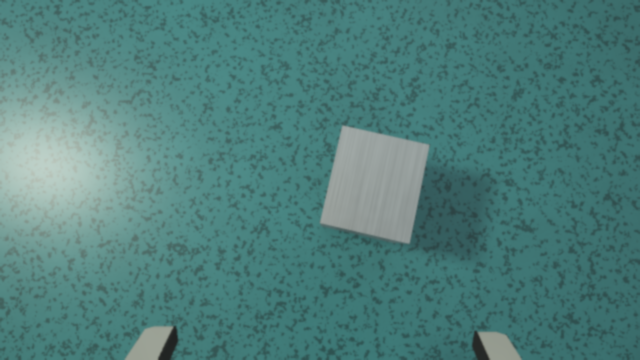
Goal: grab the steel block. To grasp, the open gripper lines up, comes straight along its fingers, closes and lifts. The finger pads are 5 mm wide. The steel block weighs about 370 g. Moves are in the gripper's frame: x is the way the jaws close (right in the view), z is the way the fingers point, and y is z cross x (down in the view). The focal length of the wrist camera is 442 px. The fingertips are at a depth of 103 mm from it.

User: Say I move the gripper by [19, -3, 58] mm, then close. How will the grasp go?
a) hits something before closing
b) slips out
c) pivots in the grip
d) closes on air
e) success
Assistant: d

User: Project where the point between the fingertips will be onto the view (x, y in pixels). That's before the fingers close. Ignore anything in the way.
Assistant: [380, 212]
